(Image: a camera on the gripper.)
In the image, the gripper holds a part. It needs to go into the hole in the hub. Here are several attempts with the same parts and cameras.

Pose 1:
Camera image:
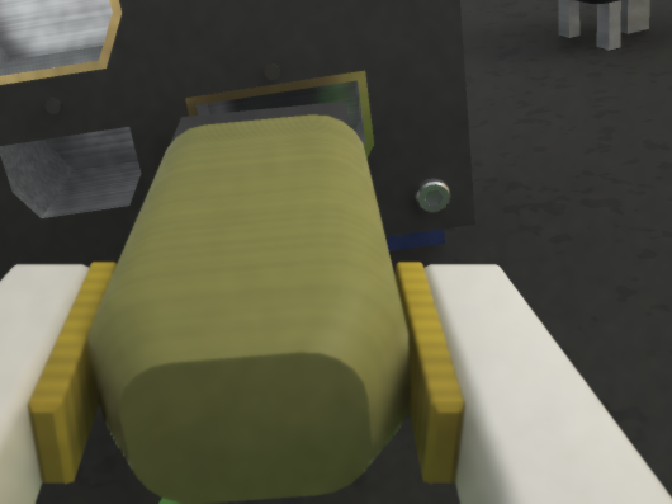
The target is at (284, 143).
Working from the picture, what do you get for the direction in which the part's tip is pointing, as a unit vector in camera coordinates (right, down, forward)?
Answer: [0.01, -0.41, 0.91]

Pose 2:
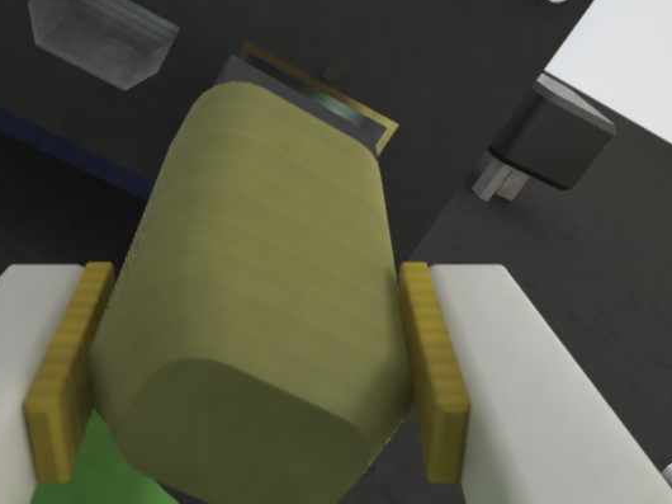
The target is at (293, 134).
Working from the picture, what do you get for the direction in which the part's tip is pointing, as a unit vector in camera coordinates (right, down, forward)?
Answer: [0.03, -0.48, 0.87]

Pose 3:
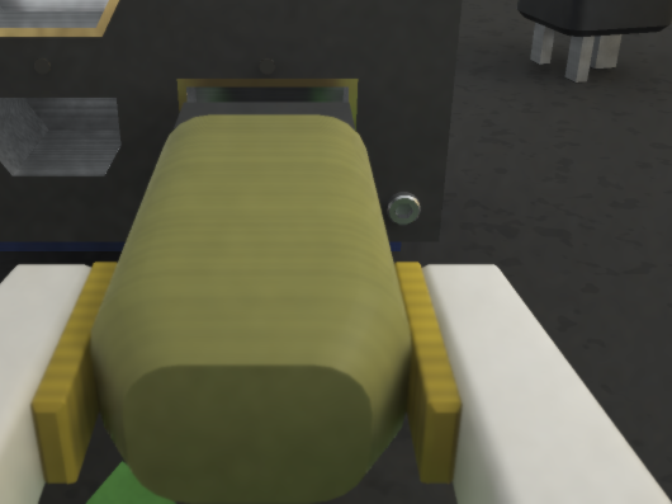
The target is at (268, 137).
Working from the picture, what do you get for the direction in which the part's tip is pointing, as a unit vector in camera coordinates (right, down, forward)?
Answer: [0.00, -0.43, 0.90]

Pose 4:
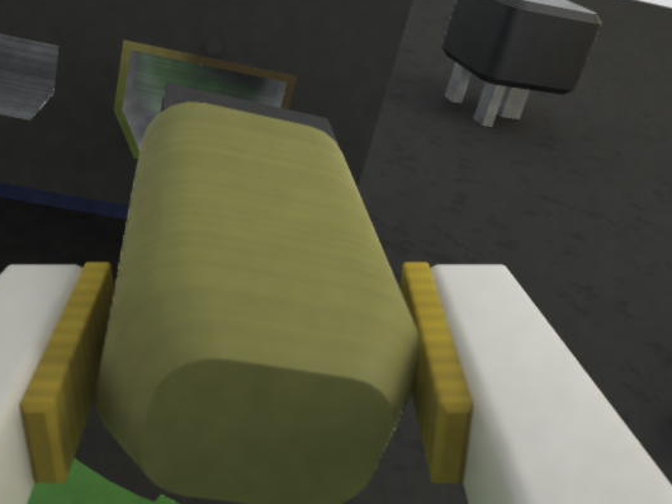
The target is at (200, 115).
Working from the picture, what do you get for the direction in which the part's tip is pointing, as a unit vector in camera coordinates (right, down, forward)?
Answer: [-0.10, -0.44, 0.89]

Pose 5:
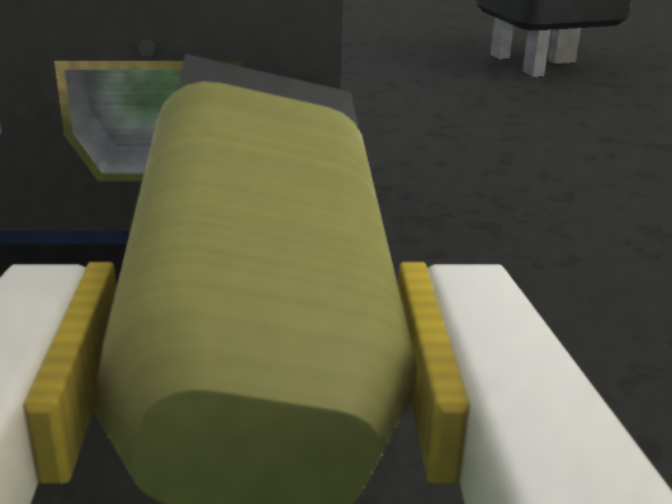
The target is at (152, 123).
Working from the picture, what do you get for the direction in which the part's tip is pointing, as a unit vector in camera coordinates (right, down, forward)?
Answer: [-0.03, -0.54, 0.84]

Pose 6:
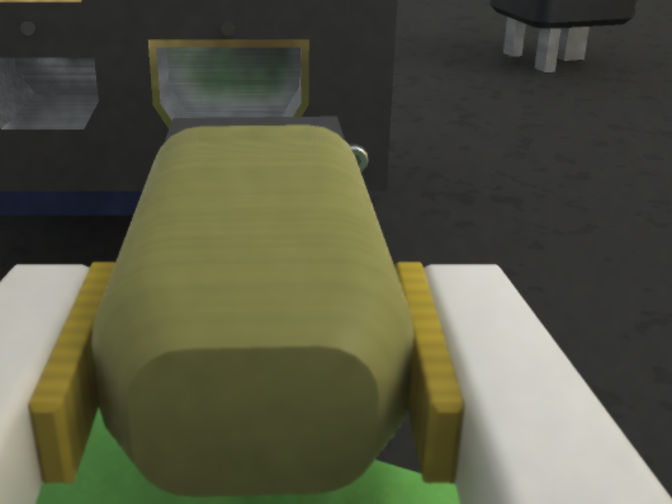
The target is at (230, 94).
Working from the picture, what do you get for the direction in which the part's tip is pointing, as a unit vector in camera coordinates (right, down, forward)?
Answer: [-0.04, -0.38, 0.93]

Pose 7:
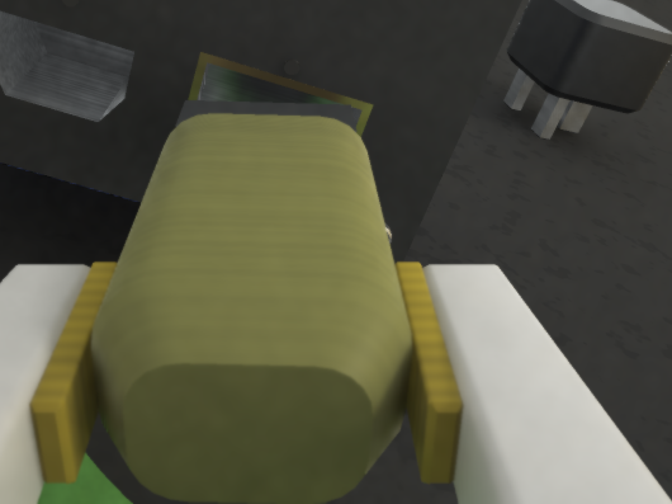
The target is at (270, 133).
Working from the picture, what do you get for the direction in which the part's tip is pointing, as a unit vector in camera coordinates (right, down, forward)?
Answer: [0.00, -0.43, 0.90]

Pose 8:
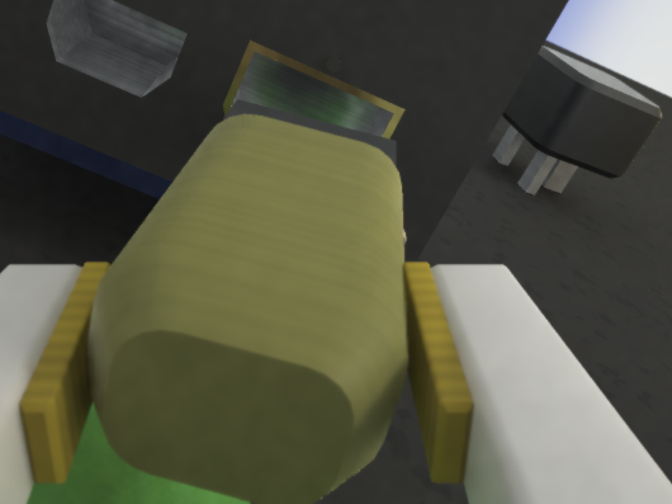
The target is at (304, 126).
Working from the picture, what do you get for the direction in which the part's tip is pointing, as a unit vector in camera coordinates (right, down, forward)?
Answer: [0.12, -0.37, 0.92]
